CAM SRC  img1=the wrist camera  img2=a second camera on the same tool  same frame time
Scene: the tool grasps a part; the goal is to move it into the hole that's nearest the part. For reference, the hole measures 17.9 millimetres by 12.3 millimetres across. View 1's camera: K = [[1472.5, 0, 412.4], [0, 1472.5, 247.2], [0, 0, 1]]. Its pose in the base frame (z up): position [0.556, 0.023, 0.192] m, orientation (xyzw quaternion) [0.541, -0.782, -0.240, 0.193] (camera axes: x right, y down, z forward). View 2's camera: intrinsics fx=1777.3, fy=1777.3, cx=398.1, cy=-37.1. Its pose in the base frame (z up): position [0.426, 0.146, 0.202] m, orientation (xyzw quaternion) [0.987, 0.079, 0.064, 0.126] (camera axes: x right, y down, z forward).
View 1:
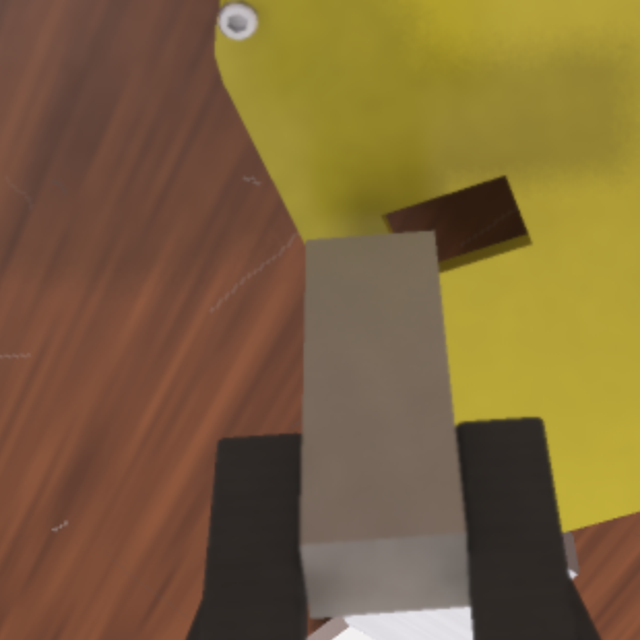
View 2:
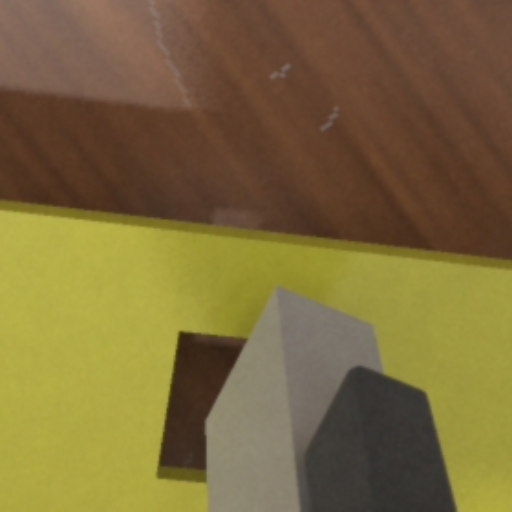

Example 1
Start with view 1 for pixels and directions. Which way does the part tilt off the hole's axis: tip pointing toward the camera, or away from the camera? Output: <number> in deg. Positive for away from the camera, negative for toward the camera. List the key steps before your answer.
Tip at (373, 269)
50 mm back along its center line: (385, 553)
If it were straight, that would be at (383, 556)
The difference has a component of 3.1 px toward the camera
At about 6.63 px/mm, that's 3.1 / 6.63 = 0.5 mm
Its back end leans asin(0.5 / 50) = 1° that way, so its tip points away from the camera
Final answer: 1
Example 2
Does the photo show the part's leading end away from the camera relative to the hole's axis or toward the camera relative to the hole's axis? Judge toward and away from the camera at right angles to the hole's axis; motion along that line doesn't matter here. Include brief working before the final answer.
View 1: tip at (373, 269), hole at (457, 229)
View 2: tip at (289, 372), hole at (223, 411)
Let g be the gap along the axis, d the offset away from view 1's camera, and s the offset to the right in view 1
s ≈ -11.7 mm
In view 1 it looks 3.9 mm out along the axis: 0.58 g + 0.81 d + 0.04 s = 3.9
In view 2 it looks -3.5 mm out along the axis: 0.49 g - 0.38 d + 0.79 s = -3.5
Solving: g = 10.2 mm, d = -1.9 mm
Final answer: Toward
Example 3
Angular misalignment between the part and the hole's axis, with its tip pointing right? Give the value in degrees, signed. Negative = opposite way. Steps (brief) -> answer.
Tip at (373, 269)
50 mm back along its center line: (385, 553)
If it were straight, that would be at (383, 556)
The difference has a component of 2.4 px right
At about 9.62 px/mm, that's 2.4 / 9.62 = 0.2 mm
Its back end leans asin(0.2 / 50) = 0° that way
Final answer: 0
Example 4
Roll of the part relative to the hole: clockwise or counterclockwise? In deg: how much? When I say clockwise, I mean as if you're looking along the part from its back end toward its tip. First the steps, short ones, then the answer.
Across its tip, its midline runs from (310, 274) to (436, 264)
Matched to the hole, that would run from (314, 288) to (432, 250)
So it's rolled about 17° clockwise
Final answer: Clockwise, 17°
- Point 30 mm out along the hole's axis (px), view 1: (474, 372)
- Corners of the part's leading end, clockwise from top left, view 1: (306, 239), (434, 230), (438, 298), (314, 307)
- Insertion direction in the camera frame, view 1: [-0.04, -0.58, 0.81]
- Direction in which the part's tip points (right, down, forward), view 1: [-0.05, -0.58, 0.82]
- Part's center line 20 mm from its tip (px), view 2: (301, 478)
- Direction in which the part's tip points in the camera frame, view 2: [-0.11, -0.27, 0.96]
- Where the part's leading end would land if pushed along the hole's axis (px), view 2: (284, 327)
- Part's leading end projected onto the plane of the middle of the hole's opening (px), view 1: (371, 225)
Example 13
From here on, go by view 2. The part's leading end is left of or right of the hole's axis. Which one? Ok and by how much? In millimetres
Right, 7.2 mm
